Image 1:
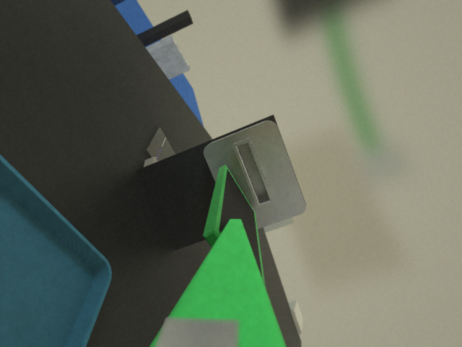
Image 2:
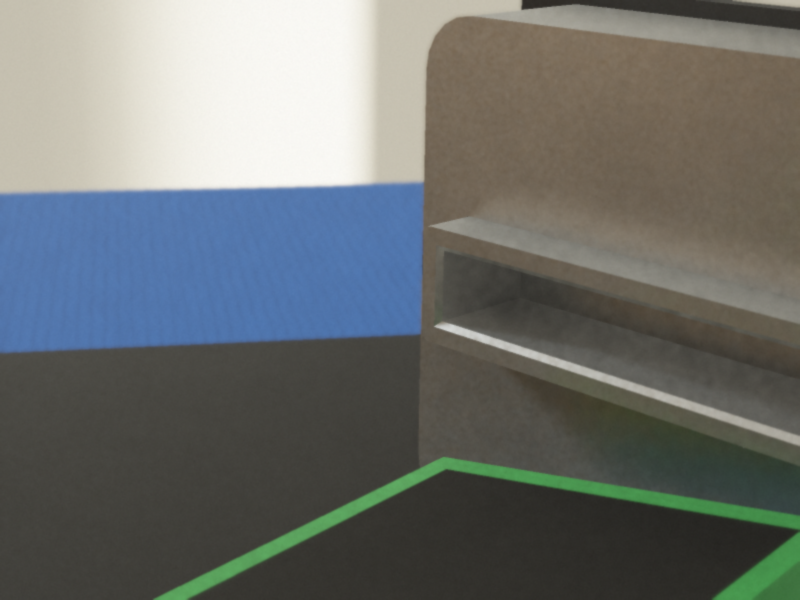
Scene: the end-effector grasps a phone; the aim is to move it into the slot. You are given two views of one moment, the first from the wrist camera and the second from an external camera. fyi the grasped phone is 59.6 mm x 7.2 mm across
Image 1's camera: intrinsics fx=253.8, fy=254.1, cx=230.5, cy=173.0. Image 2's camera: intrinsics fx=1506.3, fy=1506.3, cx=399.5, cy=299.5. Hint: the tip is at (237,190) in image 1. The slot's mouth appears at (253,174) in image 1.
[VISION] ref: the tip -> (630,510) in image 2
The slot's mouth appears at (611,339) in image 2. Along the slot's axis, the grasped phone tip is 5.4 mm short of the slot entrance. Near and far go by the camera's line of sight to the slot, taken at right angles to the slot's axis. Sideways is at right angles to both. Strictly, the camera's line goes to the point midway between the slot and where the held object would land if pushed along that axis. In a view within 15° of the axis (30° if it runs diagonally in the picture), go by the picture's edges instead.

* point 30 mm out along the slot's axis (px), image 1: (254,181)
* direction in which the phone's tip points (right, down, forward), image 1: [0.03, -0.32, 0.95]
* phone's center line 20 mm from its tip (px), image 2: (544,564)
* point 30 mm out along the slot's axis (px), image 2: (456,393)
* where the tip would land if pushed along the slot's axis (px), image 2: (655,498)
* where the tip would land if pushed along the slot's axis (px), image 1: (238,189)

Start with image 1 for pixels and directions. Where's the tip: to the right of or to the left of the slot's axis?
left

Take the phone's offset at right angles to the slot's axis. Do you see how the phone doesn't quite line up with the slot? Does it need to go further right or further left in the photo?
It needs to go further right.

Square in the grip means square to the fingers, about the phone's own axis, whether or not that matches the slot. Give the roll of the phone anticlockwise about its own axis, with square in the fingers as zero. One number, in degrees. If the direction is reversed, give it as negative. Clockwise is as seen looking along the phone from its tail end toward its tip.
30

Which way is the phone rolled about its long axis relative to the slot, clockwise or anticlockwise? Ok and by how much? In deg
anticlockwise, 8°

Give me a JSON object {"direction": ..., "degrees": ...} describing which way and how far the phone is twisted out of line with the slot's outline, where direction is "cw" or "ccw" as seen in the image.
{"direction": "ccw", "degrees": 8}

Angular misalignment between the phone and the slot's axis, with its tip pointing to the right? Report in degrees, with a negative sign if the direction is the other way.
-2

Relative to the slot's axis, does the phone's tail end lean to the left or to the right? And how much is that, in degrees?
right, 2°

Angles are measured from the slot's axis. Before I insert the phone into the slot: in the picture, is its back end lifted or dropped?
Dropped

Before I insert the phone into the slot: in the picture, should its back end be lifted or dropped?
Lifted

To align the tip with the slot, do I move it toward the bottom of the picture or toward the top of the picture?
up
